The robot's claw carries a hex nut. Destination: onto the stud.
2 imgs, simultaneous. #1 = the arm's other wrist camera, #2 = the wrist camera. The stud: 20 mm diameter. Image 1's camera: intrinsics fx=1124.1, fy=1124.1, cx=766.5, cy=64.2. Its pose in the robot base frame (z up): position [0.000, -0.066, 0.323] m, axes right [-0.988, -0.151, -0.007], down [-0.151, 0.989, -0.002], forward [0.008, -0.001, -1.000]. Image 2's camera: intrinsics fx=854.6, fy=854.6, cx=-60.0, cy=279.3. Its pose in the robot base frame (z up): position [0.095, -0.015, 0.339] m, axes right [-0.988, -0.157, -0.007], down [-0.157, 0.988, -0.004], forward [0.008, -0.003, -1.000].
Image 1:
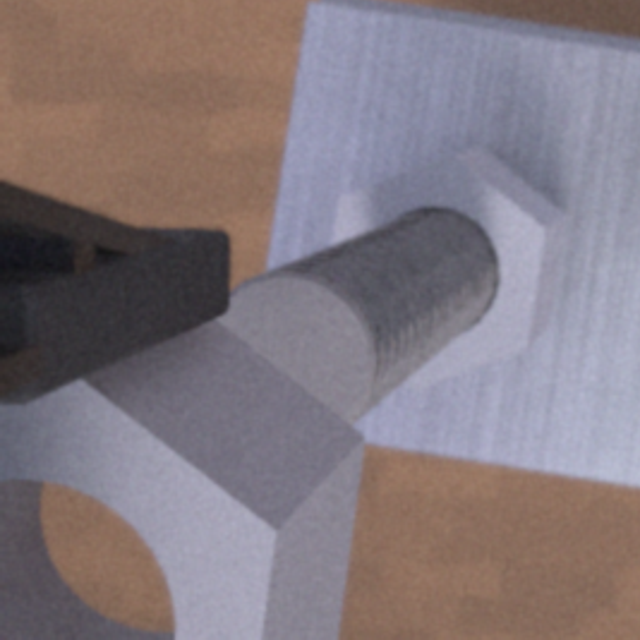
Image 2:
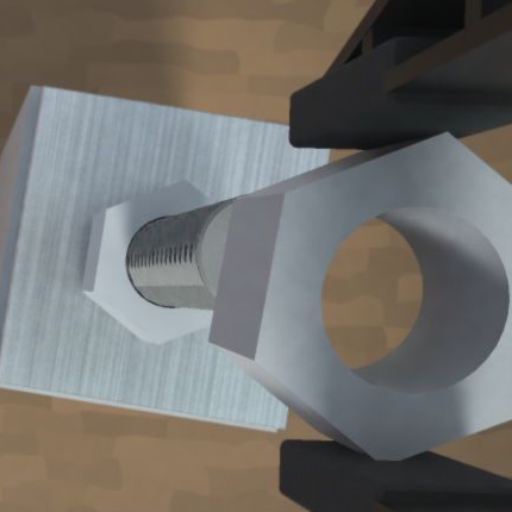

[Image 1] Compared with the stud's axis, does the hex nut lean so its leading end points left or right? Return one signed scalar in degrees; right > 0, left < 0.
0
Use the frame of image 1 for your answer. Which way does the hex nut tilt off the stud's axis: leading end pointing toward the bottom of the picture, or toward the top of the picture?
Up
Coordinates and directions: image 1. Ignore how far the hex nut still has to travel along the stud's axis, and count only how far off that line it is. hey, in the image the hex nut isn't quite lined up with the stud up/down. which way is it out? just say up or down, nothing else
down
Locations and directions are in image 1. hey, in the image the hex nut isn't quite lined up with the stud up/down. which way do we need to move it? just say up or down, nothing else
up
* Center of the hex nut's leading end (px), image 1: (162, 513)
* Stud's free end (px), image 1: (285, 362)
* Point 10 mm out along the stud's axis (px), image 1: (240, 389)
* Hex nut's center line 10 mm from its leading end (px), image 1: (89, 573)
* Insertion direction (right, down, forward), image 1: [0.01, 0.00, 1.00]
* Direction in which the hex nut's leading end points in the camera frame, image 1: [0.01, -0.05, 1.00]
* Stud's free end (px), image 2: (258, 253)
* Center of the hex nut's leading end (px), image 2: (342, 290)
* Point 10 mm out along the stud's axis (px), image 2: (282, 251)
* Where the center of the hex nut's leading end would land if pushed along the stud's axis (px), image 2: (266, 289)
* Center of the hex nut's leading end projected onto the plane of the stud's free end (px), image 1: (297, 415)
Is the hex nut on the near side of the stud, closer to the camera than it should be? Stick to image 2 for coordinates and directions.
No
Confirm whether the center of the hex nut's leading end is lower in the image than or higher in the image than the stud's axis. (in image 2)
Lower
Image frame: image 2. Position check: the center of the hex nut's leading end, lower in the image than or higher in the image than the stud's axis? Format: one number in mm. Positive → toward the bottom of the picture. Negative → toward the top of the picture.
5.7
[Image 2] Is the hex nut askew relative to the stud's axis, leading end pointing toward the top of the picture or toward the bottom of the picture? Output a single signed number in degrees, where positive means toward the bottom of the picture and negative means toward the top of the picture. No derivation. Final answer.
-3
